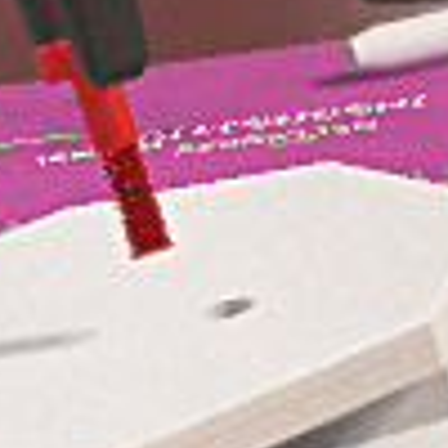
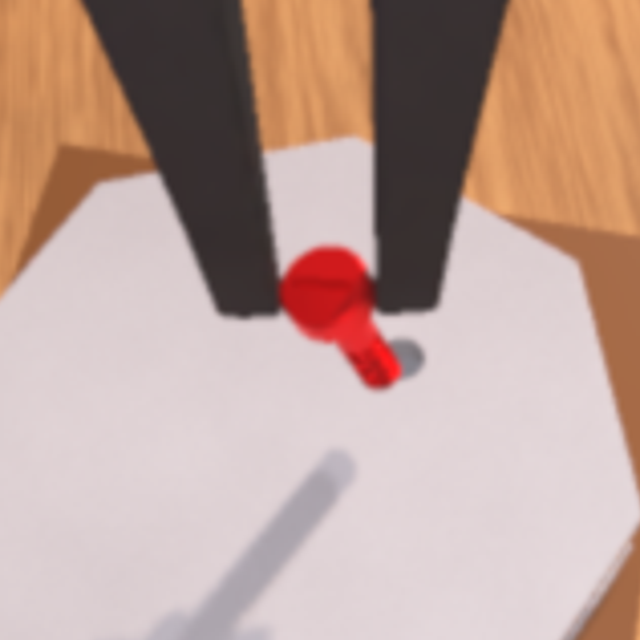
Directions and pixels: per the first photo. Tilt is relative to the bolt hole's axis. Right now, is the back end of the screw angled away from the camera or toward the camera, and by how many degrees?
Away from the camera, 11 degrees
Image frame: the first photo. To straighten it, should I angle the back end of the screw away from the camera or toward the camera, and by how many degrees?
Toward the camera, 11 degrees
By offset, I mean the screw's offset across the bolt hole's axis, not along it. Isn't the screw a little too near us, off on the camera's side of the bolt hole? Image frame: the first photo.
No
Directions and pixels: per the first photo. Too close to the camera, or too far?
Too far.
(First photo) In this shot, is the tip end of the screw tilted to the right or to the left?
It's tilted to the right.
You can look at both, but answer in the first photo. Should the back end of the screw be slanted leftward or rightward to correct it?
It should be slanted rightward.
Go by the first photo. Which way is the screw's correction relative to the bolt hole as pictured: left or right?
Right
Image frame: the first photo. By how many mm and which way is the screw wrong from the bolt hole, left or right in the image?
5 mm left
